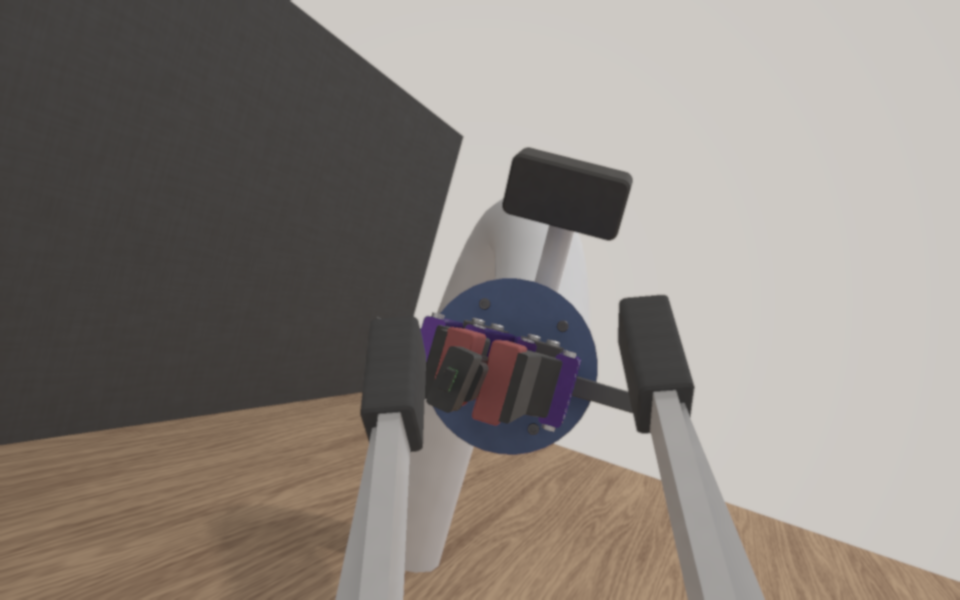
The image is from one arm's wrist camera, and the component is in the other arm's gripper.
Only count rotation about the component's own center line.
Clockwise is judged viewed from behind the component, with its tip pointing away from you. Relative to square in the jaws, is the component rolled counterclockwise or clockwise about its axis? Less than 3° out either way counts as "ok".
counterclockwise

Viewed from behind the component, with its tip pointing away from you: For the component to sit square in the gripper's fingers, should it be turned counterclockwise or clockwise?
clockwise

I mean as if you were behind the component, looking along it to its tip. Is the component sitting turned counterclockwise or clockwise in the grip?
counterclockwise
